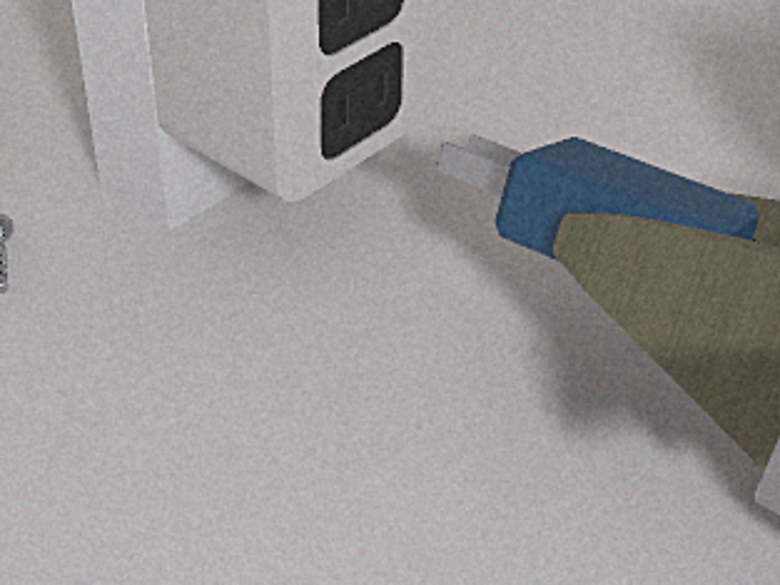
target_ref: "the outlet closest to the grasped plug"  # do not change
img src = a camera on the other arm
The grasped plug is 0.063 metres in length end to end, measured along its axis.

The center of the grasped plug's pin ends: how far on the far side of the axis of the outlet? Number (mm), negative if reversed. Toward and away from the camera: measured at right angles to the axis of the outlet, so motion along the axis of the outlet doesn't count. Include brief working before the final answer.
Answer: Leading end at (454, 151), outlet at (363, 101)
Gap along the axis ≈ 26.0 mm
Pushed straight in, it lands at (363, 106)
Its miss has a component of 2.0 px to the far side
Scale that way ≈ 2.52 px/mm
Offset = 2.0 / 2.52 = 0.8 mm
Answer: +0.8
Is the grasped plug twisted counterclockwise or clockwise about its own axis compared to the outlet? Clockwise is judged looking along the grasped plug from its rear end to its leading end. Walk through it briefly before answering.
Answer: Across its leading end, its midline runs from (450, 165) to (457, 137)
Matched to the outlet, that would run from (453, 163) to (455, 139)
So it's rolled about 22° clockwise
Answer: Clockwise
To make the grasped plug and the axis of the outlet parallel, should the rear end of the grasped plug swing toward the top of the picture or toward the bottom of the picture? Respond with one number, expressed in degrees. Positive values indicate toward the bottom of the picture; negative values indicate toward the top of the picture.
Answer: +5
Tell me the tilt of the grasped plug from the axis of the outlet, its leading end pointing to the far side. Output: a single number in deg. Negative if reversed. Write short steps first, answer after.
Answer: Leading end at (454, 151)
30 mm back along its center line: (579, 200)
If it were straight, that would be at (570, 209)
The difference has a component of 5.8 px to the far side
At about 1.94 px/mm, that's 5.8 / 1.94 = 3.0 mm
Its rear end leans asin(3.0 / 30) = 6° that way, so its leading end points to the near side
Answer: -6
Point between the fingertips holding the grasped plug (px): (607, 217)
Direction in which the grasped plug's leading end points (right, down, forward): [-0.86, -0.36, 0.36]
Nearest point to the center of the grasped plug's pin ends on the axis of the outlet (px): (454, 146)
